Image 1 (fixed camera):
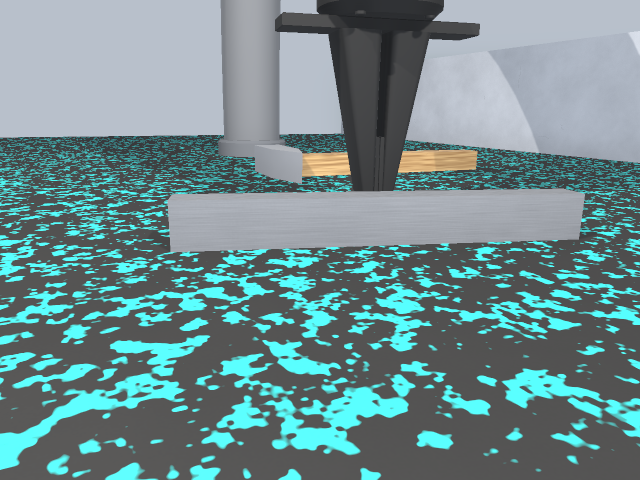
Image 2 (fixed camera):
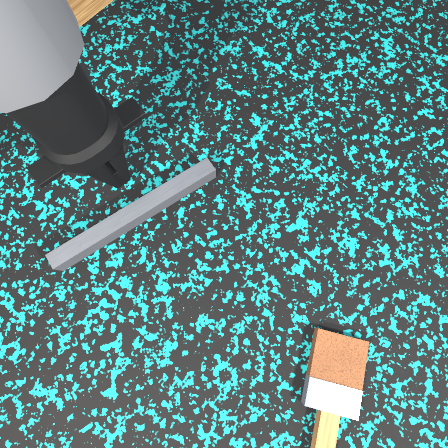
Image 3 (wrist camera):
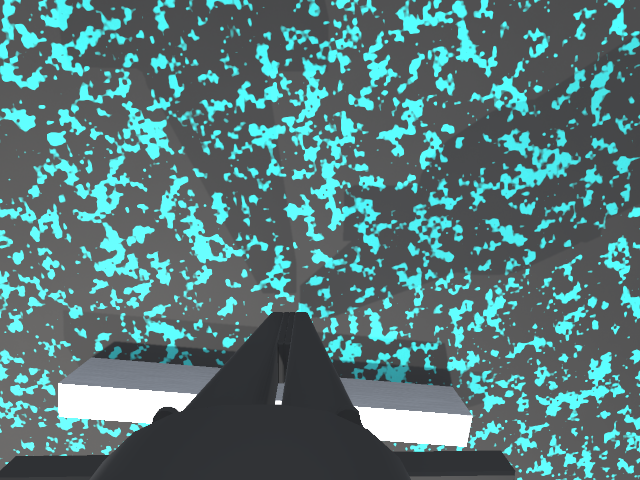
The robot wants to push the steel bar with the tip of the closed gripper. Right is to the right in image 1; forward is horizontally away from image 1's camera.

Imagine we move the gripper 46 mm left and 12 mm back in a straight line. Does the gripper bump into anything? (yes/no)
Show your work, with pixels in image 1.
Path of the gripper's tip: [372, 193] to [285, 196]
Height above the table: 16 mm to 16 mm
Nothing is in the way.
Answer: no
